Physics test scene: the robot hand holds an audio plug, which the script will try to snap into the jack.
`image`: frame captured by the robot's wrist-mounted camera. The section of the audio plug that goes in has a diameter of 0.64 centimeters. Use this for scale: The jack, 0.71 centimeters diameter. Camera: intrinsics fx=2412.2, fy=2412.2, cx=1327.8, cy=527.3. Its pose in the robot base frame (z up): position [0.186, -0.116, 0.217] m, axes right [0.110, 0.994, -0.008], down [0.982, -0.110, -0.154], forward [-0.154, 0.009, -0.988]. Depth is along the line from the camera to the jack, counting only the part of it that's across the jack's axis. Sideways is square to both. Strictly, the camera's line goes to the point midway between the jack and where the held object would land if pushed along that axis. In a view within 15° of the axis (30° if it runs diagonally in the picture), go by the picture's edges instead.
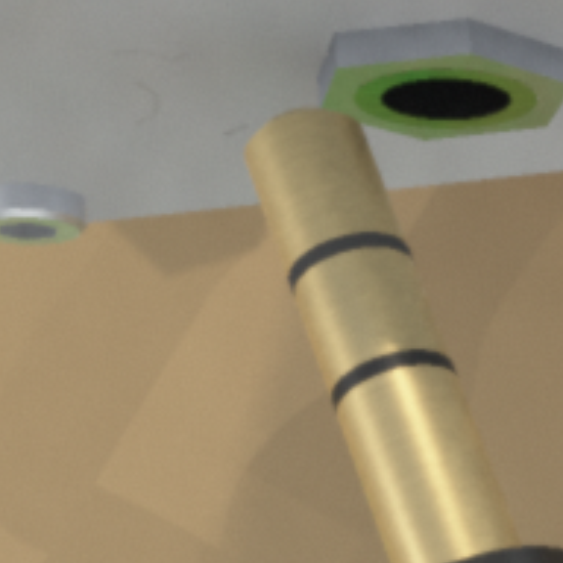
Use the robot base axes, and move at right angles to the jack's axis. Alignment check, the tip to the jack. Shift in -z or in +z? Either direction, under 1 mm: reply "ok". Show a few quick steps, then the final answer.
Move right ≈ 7.8 mm, along [0.00, 0.93, -0.36]
Move away from the camera ≈ 2.0 mm, along [0.00, -0.36, -0.93]
z: 7.8 × -0.36 + 2.0 × -0.93 = -4.7 mm
So: -z

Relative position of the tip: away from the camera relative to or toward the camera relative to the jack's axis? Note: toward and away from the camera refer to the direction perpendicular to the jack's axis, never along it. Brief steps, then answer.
Tip at [299, 132], jack at [446, 98]
Gap along the axis ≈ 2.7 mm
Pushed straight in, it lands at [297, 84]
Its miss has a component of 12.2 px toward the camera
Scale that way ≈ 6.22 px/mm
Offset = 12.2 / 6.22 = 2.0 mm
So: toward

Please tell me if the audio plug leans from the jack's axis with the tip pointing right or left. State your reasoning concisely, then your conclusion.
Tip at [299, 132]
20 mm back along its center line: [413, 438]
If it were straight, that would be at [316, 487]
The difference has a component of 100.8 px right
At about 20.23 px/mm, that's 100.8 / 20.23 = 5.0 mm
Its tail end leans asin(5.0 / 20) = 14° that way, so its tip points left
So: left

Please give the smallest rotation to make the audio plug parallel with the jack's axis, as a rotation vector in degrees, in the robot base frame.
[0, 9, -19]

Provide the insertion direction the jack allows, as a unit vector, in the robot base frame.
[-1.00, 0.00, 0.00]

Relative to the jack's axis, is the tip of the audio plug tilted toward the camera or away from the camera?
away

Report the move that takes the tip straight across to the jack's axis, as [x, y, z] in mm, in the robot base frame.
[0.0, 6.6, -4.6]
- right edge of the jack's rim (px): [511, 99]
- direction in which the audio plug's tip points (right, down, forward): [-0.43, -0.85, 0.30]
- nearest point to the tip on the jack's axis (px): [449, 145]
